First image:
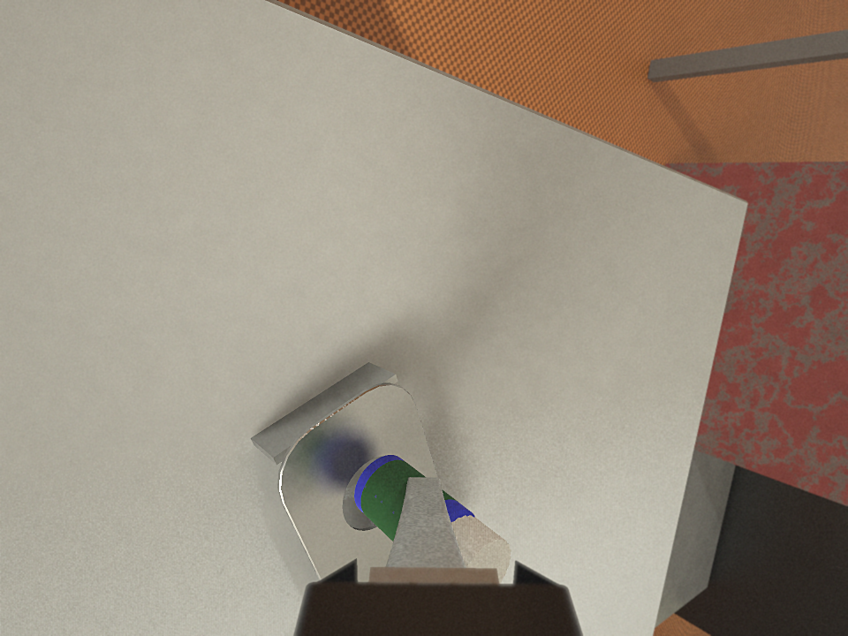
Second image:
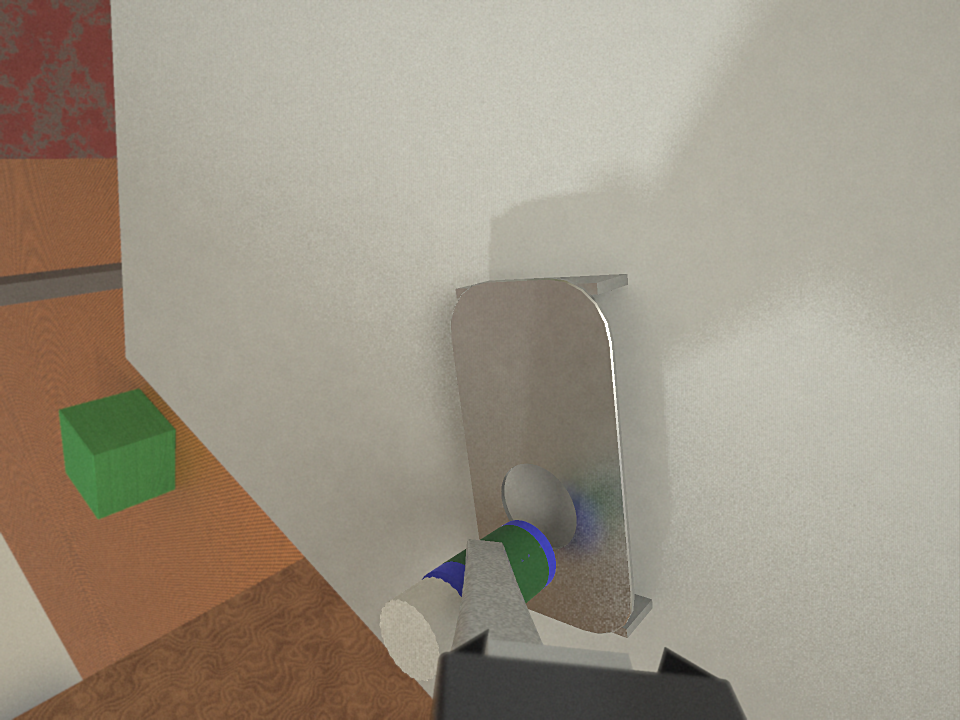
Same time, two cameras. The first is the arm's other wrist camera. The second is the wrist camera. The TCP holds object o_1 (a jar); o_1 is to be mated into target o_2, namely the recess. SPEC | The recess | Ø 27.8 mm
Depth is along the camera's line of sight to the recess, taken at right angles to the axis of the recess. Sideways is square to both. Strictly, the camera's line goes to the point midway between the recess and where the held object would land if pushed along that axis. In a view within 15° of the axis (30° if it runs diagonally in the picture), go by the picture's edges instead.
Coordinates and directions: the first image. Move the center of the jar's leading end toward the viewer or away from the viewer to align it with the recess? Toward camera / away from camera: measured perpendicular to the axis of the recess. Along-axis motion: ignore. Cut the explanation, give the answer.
away
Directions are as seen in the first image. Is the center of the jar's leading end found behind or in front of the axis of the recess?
in front
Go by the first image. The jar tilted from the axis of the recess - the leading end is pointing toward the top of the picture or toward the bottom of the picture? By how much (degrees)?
up, 4 degrees
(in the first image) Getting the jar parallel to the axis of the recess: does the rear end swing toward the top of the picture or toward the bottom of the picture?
up
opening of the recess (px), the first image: (375, 493)
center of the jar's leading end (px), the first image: (377, 481)
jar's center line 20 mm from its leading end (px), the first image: (414, 512)
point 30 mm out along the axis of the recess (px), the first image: (431, 534)
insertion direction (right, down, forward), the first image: [-0.65, -0.20, 0.74]
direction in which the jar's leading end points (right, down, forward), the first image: [-0.63, -0.27, 0.72]
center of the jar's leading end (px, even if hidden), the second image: (529, 551)
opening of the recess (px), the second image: (537, 506)
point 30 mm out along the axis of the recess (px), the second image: (472, 553)
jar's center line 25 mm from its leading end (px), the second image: (476, 590)
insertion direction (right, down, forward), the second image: [0.65, -0.24, 0.72]
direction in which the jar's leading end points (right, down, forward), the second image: [0.62, -0.18, 0.76]
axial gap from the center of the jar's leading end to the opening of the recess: 7.4 mm
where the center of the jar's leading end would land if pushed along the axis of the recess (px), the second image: (543, 540)
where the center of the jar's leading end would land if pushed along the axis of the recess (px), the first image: (365, 472)
